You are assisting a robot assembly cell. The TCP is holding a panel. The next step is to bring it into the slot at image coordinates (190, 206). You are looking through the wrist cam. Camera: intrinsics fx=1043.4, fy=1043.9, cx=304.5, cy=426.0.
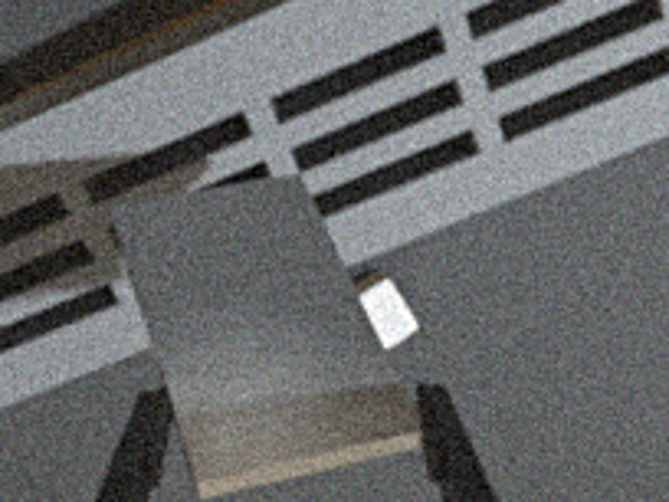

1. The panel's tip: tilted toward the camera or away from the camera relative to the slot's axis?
toward
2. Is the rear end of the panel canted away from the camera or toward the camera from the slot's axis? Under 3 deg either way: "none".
away
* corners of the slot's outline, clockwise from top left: x=106, y=228, x=263, y=160, x=274, y=184, x=118, y=251
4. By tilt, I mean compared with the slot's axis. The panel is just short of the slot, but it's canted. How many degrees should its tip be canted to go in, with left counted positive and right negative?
-16°
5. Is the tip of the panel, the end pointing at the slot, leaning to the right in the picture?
No
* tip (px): x=207, y=198
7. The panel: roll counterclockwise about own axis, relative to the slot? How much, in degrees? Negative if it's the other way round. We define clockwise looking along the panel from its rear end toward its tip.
-21
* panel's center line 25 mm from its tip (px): x=242, y=285
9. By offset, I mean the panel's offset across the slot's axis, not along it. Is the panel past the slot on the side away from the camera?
No
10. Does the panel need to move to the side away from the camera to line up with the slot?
Yes
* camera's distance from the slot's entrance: 23.9 cm
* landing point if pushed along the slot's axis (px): x=208, y=154
